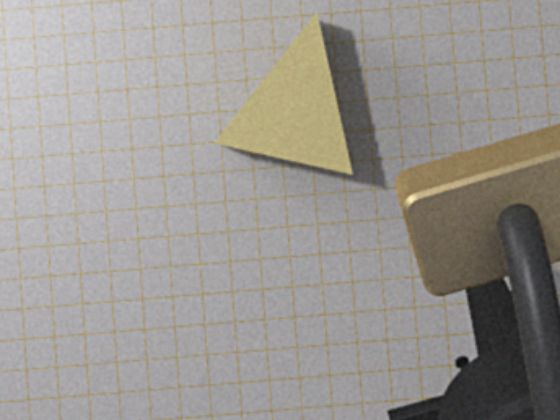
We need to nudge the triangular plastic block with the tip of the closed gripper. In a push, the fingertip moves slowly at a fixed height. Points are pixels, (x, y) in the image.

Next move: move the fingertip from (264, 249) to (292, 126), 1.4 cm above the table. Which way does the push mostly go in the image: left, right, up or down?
up

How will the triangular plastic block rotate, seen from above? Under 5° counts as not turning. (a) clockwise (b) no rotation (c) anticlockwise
b
